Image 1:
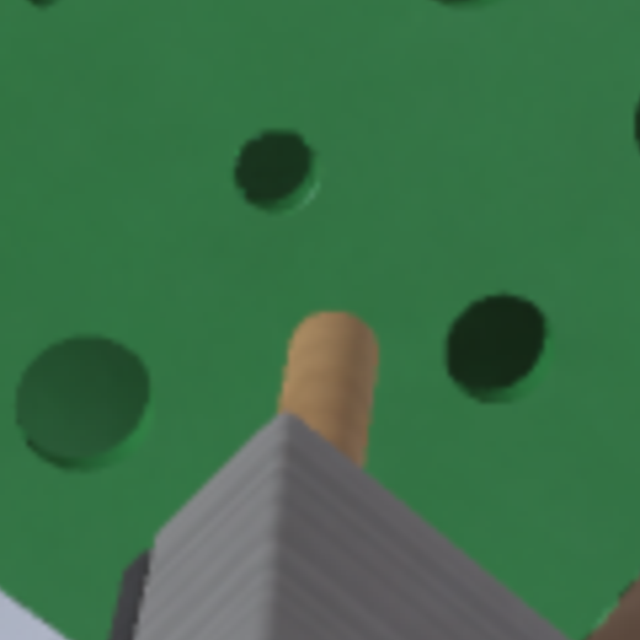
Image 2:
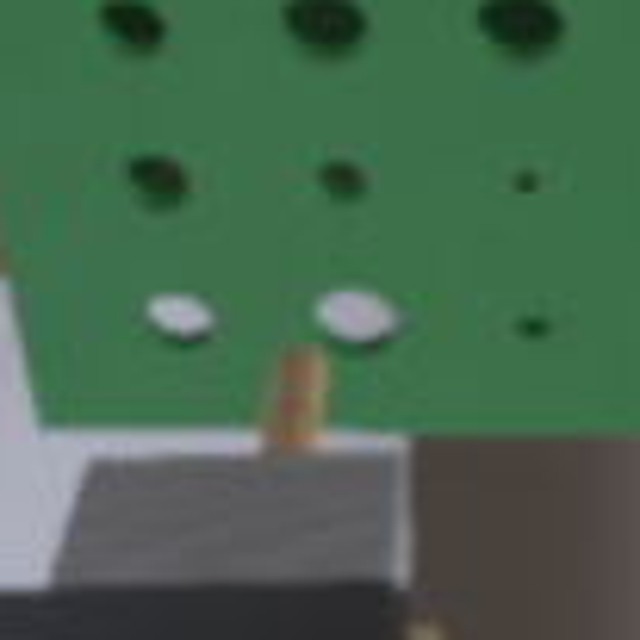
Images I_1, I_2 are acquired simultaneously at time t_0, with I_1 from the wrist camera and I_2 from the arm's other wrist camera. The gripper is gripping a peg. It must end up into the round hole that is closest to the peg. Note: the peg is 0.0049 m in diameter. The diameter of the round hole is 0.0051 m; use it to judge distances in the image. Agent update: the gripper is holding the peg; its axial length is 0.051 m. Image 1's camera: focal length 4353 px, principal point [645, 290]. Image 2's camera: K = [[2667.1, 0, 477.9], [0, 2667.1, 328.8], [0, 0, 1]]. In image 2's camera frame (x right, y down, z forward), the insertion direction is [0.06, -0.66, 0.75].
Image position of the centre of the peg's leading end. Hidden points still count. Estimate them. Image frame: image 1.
[334, 348]
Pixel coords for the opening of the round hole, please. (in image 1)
[277, 172]
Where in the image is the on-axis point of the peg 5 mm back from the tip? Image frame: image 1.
[328, 388]
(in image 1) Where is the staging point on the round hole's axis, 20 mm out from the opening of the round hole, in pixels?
[333, 256]
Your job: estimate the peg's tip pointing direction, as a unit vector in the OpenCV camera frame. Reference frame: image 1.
[0.00, -0.42, 0.91]
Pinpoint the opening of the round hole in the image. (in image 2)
[339, 183]
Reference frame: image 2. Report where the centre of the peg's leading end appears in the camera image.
[299, 368]
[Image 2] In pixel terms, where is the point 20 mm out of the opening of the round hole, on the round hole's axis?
[317, 315]
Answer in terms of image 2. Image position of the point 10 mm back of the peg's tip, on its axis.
[292, 418]
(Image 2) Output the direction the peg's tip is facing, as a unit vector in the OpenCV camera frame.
[0.00, -0.42, 0.91]
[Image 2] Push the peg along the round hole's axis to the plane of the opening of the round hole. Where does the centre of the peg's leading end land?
[335, 160]
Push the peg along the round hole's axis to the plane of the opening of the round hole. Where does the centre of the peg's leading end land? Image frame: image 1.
[249, 209]
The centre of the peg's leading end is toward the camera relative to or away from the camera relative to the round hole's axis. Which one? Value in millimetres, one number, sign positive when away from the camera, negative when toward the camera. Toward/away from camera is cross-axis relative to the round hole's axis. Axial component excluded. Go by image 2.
-3
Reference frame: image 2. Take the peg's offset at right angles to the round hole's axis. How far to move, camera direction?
3 mm away from the camera.
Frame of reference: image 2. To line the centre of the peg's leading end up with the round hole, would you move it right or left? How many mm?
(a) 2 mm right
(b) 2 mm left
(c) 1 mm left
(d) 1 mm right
d
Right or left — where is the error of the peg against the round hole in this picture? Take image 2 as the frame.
Left
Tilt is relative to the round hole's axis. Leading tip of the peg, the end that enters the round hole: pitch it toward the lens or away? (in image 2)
Toward the lens
